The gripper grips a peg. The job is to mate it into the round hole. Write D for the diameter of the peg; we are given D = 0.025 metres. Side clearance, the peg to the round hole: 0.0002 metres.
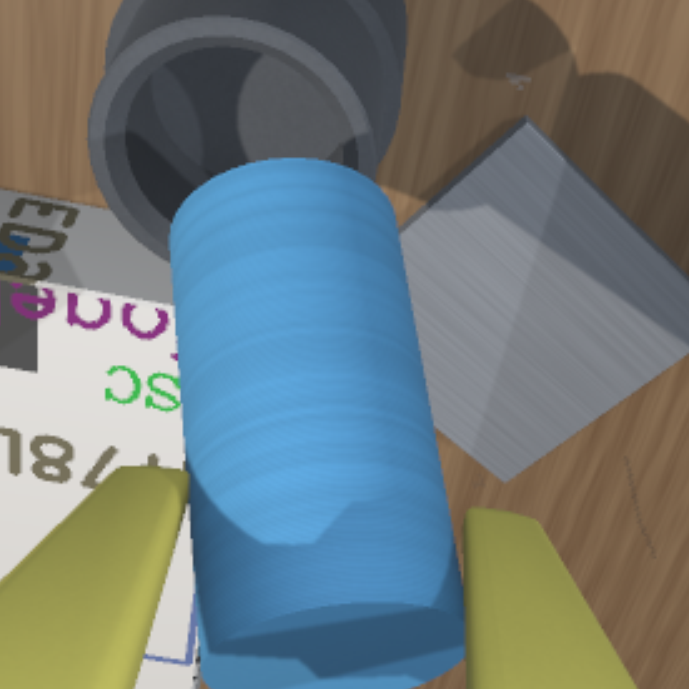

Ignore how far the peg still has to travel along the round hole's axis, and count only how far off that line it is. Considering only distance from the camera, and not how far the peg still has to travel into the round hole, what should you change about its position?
Move it closer to the camera
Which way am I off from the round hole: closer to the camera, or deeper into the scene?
Deeper into the scene.
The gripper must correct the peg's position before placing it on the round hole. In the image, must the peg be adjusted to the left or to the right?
To the left
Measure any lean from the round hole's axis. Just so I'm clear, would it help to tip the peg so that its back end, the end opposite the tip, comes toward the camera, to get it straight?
Yes
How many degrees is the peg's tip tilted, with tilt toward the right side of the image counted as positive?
-16°
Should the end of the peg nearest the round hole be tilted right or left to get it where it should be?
right
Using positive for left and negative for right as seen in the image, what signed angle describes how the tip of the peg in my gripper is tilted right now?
16°
